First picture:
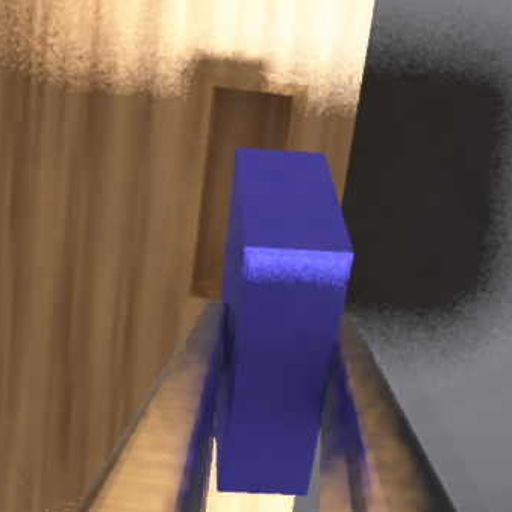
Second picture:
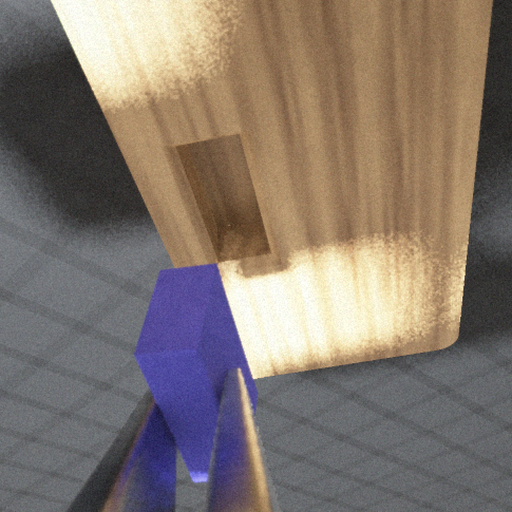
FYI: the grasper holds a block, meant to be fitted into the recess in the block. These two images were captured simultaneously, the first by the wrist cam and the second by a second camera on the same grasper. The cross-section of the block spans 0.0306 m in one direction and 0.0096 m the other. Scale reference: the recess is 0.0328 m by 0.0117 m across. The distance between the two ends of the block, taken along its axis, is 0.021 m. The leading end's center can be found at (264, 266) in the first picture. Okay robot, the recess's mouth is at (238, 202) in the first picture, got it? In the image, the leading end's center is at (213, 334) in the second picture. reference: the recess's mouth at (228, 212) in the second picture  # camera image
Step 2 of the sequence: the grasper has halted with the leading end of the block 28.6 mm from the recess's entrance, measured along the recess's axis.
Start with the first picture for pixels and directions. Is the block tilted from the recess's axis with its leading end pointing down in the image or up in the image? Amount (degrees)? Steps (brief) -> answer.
Leading end at (264, 266)
20 mm back along its center line: (278, 380)
If it were straight, that would be at (262, 332)
The difference has a component of 50.6 px down in the image
At about 9.6 px/mm, that's 50.6 / 9.6 = 5.3 mm
Its back end leans asin(5.3 / 20) = 15° that way, so its leading end points up in the image
Answer: up, 15 degrees

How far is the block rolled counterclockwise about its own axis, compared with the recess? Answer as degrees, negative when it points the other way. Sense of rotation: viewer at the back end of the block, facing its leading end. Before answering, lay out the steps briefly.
Across its leading end, its midline runs from (227, 264) to (301, 268)
Matched to the recess, that would run from (227, 263) to (300, 269)
So it's rolled about 2° counterclockwise
Answer: +2

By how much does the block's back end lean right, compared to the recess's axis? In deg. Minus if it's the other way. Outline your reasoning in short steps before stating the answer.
Leading end at (264, 266)
20 mm back along its center line: (278, 380)
If it were straight, that would be at (262, 332)
The difference has a component of 17.4 px right
At about 10.44 px/mm, that's 17.4 / 10.44 = 1.7 mm
Its back end leans asin(1.7 / 20) = 5° that way, so its leading end points left
Answer: +5
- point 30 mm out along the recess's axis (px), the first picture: (229, 265)
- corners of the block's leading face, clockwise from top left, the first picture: (239, 149), (318, 154), (285, 366), (217, 363)
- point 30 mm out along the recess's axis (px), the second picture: (236, 337)
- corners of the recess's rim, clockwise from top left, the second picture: (175, 153), (240, 141), (272, 260), (219, 269)
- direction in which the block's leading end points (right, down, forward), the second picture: [0.08, -0.72, 0.69]
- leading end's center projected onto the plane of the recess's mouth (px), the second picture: (208, 215)
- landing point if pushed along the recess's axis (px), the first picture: (266, 206)

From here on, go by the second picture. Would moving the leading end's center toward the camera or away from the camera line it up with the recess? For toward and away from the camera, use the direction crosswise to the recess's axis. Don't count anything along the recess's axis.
toward

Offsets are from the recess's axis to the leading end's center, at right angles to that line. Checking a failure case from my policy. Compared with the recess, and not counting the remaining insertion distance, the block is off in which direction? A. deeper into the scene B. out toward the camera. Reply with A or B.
A
